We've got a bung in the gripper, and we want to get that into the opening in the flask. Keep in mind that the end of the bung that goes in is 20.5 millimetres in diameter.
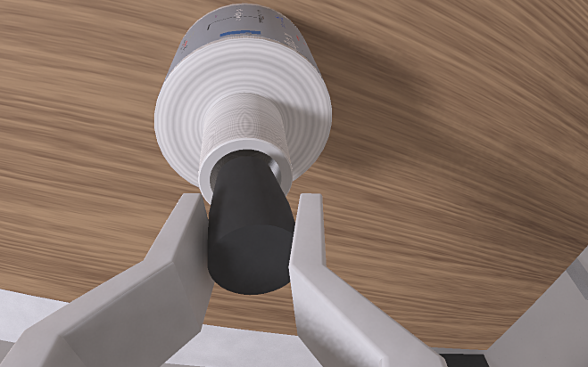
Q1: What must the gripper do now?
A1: Swing the bung's tail end 2° to the left, pivoting on its tip. Shift the bung 3.9 mm away from the viewer. Then guide it straight in.
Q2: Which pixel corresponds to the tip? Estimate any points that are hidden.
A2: (245, 180)
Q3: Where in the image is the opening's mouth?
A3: (245, 180)
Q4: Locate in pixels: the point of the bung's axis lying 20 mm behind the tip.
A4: (251, 228)
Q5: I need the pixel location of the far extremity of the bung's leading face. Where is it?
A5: (246, 203)
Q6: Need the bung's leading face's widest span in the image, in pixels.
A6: 58
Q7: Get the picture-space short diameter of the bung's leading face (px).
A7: 47
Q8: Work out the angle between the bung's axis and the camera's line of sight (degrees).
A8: 35
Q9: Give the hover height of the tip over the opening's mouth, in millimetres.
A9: 5.8
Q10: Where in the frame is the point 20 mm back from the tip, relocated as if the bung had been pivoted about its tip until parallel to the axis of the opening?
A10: (247, 228)
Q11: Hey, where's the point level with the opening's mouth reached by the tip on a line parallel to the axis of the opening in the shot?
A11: (244, 169)
